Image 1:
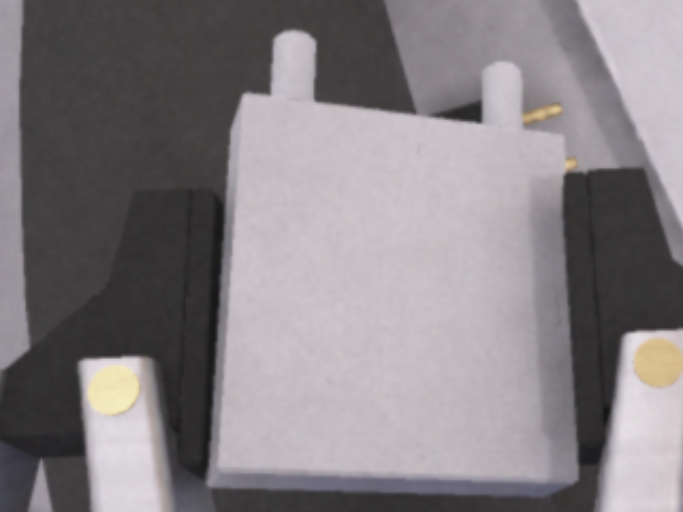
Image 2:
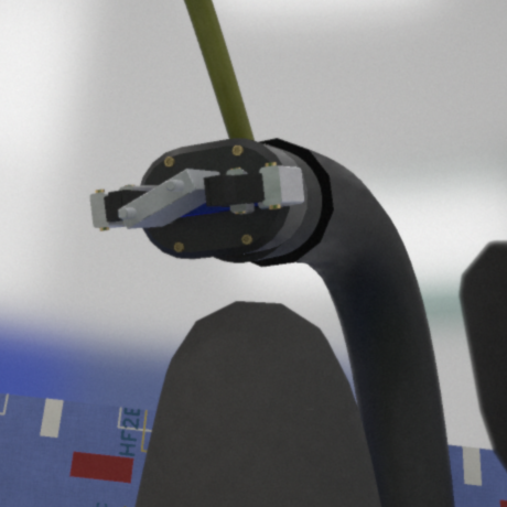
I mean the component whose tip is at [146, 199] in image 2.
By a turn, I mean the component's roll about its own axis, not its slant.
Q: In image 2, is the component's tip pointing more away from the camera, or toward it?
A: toward

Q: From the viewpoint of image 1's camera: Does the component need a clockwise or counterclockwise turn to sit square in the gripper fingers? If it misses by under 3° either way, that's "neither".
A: counterclockwise

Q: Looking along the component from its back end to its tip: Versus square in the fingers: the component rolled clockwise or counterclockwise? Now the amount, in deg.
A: 20° clockwise

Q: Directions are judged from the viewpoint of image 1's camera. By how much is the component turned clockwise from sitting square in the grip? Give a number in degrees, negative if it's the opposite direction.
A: 20

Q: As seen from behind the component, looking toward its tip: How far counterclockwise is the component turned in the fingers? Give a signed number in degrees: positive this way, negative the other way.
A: -20

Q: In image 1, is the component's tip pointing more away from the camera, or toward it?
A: away
